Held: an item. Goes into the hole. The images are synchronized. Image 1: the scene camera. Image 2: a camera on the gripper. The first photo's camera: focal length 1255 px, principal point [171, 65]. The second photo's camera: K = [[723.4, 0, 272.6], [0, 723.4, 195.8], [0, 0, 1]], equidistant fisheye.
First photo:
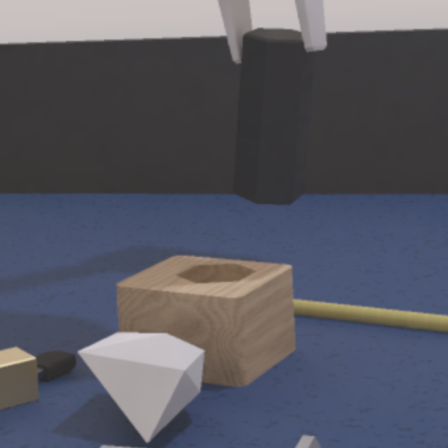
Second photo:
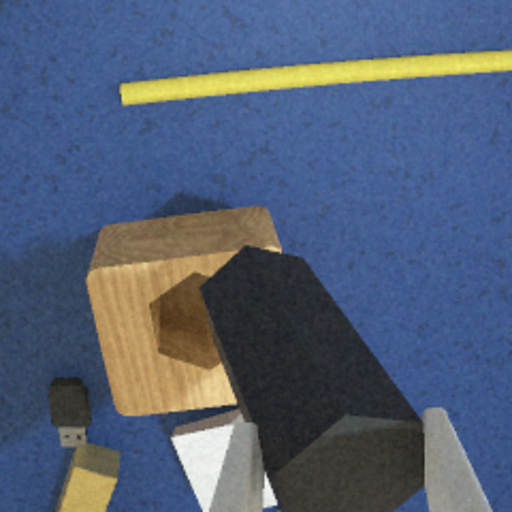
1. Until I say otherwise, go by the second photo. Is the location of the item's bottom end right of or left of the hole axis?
right
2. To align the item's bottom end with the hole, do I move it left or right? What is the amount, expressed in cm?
left, 1.78 cm
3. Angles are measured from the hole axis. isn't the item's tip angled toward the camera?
yes
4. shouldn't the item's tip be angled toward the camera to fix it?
no
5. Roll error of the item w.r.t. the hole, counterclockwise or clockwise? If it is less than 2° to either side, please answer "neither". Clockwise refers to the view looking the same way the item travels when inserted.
counterclockwise
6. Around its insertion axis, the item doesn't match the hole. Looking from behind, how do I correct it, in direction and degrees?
Clockwise by 5°
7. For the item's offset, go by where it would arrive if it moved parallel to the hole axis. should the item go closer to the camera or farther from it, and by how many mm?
farther from the camera, 24.9 mm
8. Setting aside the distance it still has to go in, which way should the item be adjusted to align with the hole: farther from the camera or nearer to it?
Farther
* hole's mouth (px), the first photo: [216, 273]
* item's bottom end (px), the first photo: [268, 195]
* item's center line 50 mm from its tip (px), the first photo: [275, 96]
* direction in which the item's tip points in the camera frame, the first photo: [-0.05, 0.98, 0.21]
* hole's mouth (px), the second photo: [202, 322]
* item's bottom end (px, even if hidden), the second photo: [256, 296]
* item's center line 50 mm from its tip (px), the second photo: [309, 396]
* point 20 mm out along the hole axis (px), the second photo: [204, 352]
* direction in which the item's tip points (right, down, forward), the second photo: [-0.27, -0.34, 0.90]
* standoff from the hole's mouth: 3.42 cm
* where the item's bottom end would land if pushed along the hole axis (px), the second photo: [246, 250]
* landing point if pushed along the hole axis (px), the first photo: [271, 263]
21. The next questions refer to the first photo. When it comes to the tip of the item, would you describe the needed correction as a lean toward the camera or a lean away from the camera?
Toward
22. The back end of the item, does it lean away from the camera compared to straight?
No
